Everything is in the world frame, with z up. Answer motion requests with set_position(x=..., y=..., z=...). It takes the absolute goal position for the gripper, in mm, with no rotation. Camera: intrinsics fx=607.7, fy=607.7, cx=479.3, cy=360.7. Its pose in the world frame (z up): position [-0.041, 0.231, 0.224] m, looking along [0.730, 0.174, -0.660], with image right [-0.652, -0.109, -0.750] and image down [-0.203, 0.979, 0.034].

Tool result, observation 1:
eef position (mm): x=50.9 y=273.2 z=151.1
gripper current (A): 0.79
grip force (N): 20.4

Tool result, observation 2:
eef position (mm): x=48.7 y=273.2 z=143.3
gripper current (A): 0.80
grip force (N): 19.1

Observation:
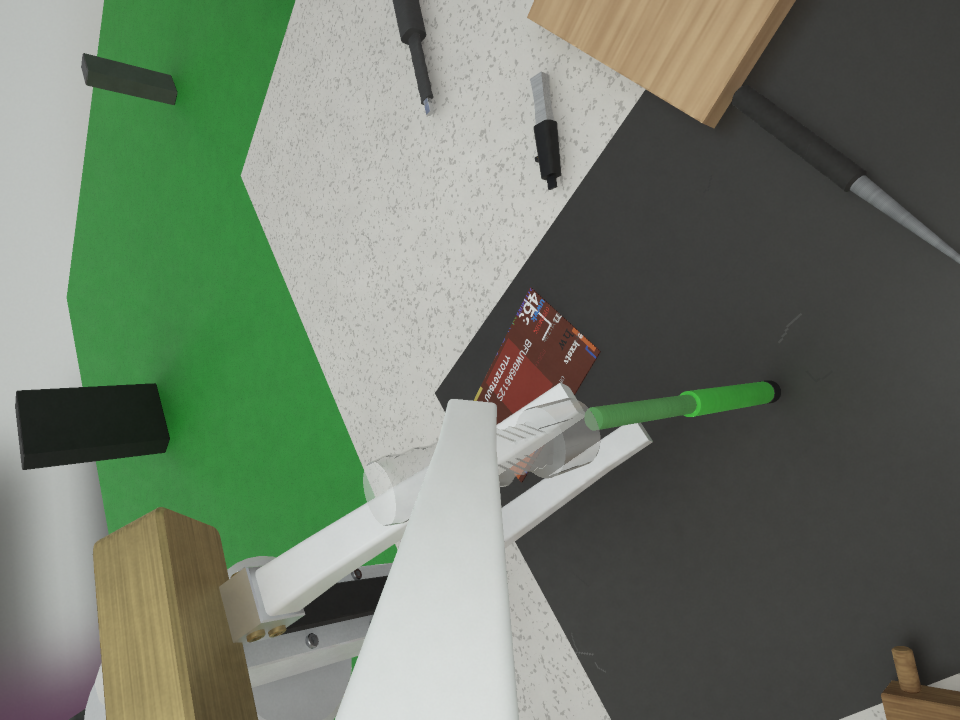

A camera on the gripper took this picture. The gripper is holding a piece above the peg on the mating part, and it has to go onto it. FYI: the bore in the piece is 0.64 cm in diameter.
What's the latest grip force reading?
19.1 N
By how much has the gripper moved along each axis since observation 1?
x=-2.2 y=0.0 z=-7.8
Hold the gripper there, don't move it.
set_position(x=48.7, y=273.2, z=143.3)
